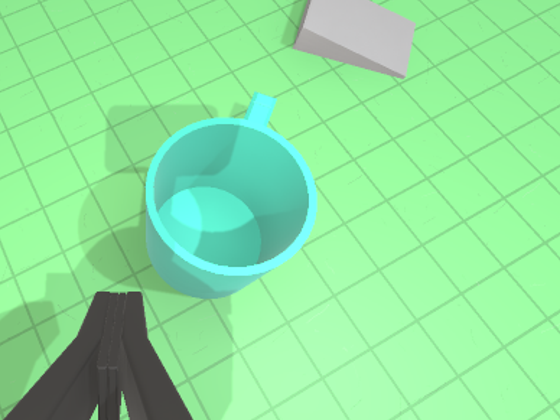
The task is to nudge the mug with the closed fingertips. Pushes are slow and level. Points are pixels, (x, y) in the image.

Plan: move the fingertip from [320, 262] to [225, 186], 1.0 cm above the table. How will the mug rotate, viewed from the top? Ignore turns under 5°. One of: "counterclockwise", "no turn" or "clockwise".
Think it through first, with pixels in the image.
In the image, it goes mostly left.
The center of mass is at [217, 212]. Projected to the push's height, it's at [210, 225].
The push's line passes above the center of mass.
Pushing left, above the center of mass, turns it counterclockwise.
Answer: counterclockwise
